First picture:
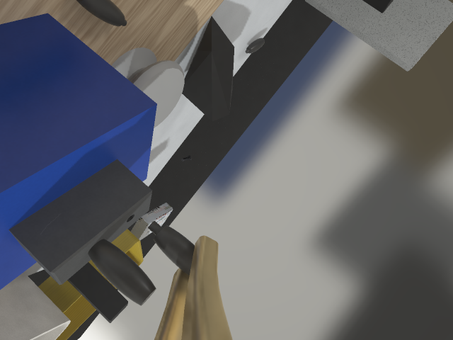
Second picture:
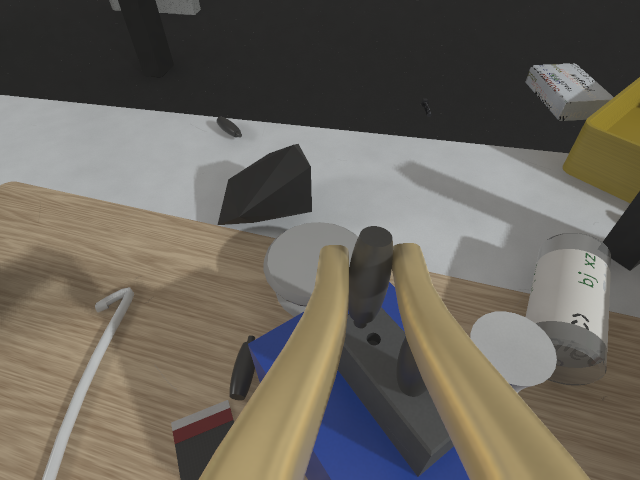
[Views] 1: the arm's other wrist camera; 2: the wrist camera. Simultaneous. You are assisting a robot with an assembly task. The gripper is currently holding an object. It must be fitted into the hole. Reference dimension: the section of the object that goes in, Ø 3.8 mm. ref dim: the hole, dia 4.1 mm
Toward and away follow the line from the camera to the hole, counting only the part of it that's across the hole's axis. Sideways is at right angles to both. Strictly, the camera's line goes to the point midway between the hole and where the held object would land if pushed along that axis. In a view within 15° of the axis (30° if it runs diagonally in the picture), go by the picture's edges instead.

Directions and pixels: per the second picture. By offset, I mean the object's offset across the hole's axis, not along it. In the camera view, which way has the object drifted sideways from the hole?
To the left
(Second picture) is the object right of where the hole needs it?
no
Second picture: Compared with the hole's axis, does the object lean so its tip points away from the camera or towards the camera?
towards
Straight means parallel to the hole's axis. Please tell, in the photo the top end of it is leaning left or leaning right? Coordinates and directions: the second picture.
right
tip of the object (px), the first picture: (151, 224)
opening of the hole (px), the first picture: (130, 218)
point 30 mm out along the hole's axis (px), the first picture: (185, 269)
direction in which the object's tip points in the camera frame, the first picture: [-0.75, -0.66, 0.02]
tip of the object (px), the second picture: (360, 323)
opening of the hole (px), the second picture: (373, 338)
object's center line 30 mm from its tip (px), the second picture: (375, 240)
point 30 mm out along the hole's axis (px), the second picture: (383, 274)
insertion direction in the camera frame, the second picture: [0.01, 0.67, 0.74]
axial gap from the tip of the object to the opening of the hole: 8.3 mm
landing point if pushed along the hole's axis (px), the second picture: (358, 338)
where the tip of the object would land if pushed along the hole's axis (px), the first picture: (136, 210)
